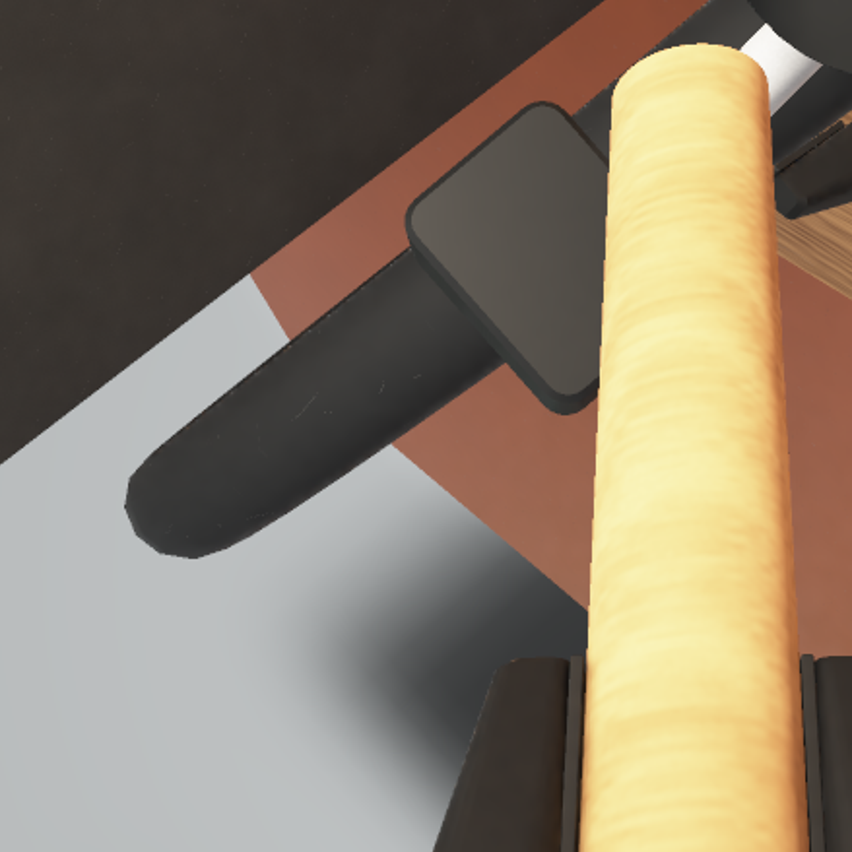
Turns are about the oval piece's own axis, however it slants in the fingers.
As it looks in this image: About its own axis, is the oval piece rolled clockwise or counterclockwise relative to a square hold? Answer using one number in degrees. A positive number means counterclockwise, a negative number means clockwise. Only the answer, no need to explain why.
15
